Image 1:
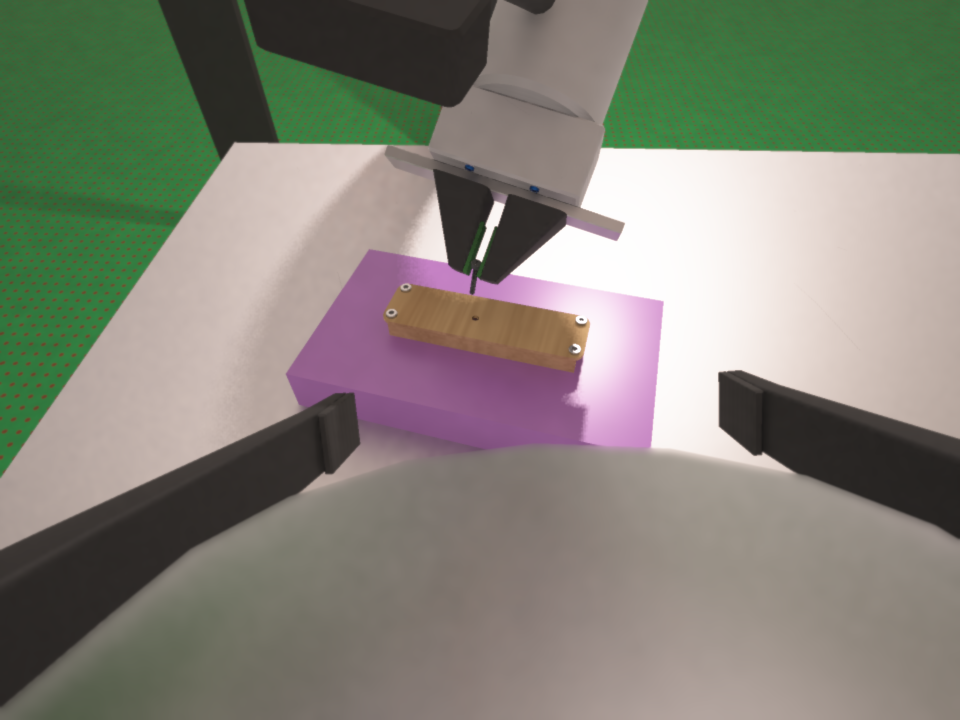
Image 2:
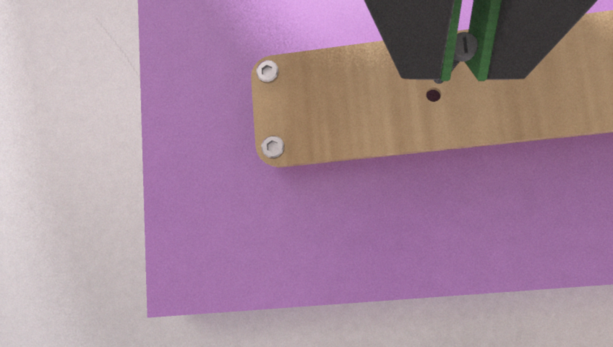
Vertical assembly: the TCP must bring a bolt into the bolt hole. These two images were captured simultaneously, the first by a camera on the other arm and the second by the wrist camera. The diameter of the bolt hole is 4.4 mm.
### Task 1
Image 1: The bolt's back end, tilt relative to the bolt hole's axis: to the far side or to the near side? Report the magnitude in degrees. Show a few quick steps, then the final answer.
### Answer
Lower end at (472, 293)
20 mm back along its center line: (476, 266)
If it were straight, that would be at (471, 264)
The difference has a component of 1.6 px to the near side
At about 1.22 px/mm, that's 1.6 / 1.22 = 1.3 mm
Its back end leans asin(1.3 / 20) = 4° that way, so its lower end points to the far side
So: Near side, 4 degrees
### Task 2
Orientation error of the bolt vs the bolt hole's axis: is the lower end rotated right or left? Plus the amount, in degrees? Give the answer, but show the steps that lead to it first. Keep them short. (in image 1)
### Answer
Lower end at (472, 293)
20 mm back along its center line: (476, 266)
If it were straight, that would be at (471, 264)
The difference has a component of 4.8 px right
At about 1.92 px/mm, that's 4.8 / 1.92 = 2.5 mm
Its back end leans asin(2.5 / 20) = 7° that way, so its lower end points left
So: Left, 7 degrees
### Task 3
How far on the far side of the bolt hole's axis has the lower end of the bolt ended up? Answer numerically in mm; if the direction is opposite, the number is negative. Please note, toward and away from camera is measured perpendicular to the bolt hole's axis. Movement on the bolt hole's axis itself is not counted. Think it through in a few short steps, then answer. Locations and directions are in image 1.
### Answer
Image 1: lower end at (472, 293), bolt hole at (475, 318)
Image 2: lower end at (438, 78), bolt hole at (433, 94)
Let g be the gap along the axis, d the offset away from image 1's camera, and s the offset to the right in image 1
s ≈ -1.6 mm
In image 1 it looks 13.8 mm out along the axis: 0.71 g + 0.7 d = 13.8
In image 2 it looks 0.0 mm across the axis (right is positive): -0.64 d + 0.77 s = 0.0
Solving: g = 21.3 mm, d = -1.9 mm
So: -1.9
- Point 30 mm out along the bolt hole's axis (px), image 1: (474, 278)
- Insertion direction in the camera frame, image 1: [0.01, 0.66, 0.75]
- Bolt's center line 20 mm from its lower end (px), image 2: (461, 48)
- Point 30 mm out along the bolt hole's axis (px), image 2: (445, 56)
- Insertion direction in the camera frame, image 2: [0.14, 0.15, 0.98]
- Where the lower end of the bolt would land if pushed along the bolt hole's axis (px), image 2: (431, 102)
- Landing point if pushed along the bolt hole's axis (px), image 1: (472, 320)
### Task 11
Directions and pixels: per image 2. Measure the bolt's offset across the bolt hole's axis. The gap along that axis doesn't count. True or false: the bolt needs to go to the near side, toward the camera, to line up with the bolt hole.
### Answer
False
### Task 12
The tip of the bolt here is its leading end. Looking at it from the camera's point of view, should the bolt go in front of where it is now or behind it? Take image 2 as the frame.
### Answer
behind
